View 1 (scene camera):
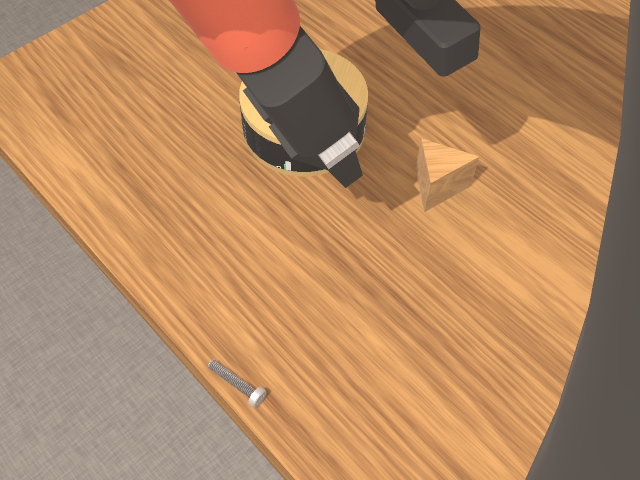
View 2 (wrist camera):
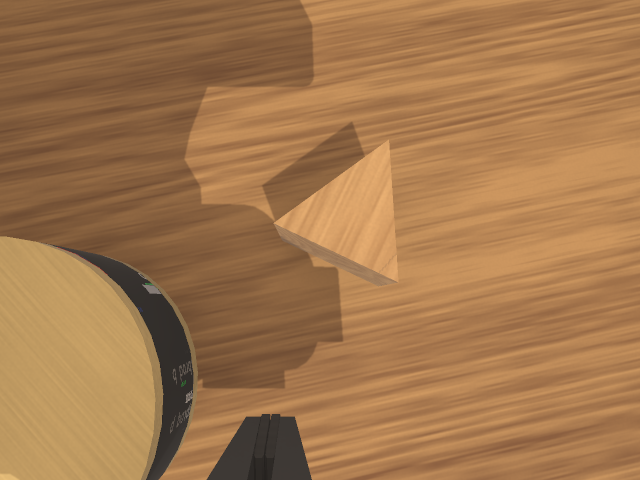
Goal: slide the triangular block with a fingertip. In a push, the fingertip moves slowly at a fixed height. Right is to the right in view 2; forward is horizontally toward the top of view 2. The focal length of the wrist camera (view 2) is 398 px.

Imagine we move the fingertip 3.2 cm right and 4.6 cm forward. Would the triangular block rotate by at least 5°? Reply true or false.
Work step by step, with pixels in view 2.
The push goes from (271, 436) to (392, 254).
In view 2, it goes mostly up.
The center of mass is at (348, 224). Projected to the push's height, it's at (352, 216).
The push's line passes right of the center of mass.
Pushing up, right of the center of mass, turns it counterclockwise.
Answer: true

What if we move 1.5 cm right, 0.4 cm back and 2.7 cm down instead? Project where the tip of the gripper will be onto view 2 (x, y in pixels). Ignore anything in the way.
(328, 420)

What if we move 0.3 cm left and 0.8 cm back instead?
(259, 468)

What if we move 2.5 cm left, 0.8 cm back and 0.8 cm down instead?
(181, 457)
